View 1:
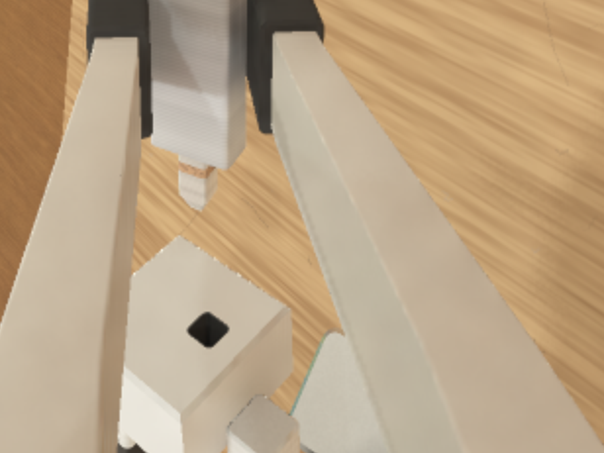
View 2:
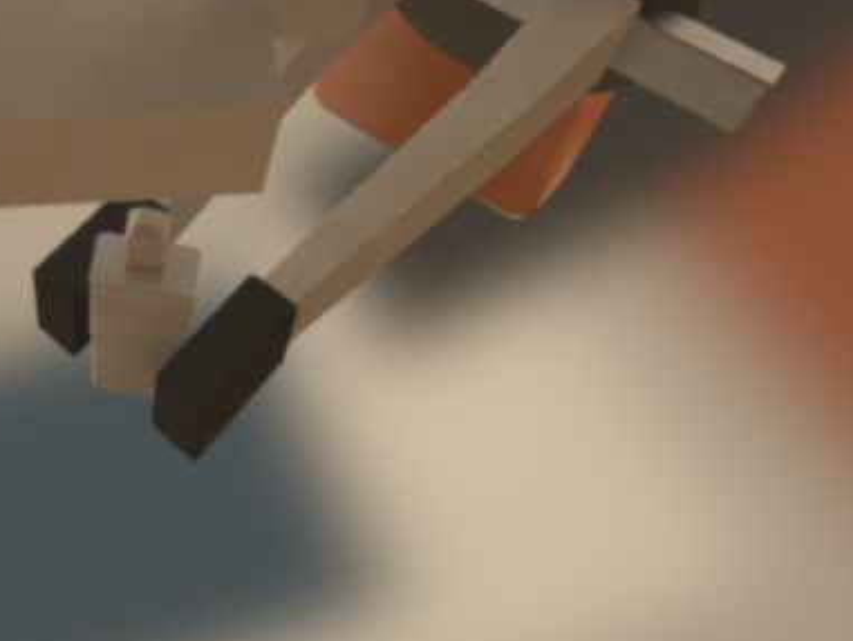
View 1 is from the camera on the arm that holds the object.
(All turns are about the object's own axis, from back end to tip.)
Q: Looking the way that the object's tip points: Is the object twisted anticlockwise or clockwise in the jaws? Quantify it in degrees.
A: 32° clockwise
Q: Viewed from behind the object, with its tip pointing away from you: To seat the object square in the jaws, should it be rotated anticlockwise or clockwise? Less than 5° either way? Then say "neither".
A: anticlockwise
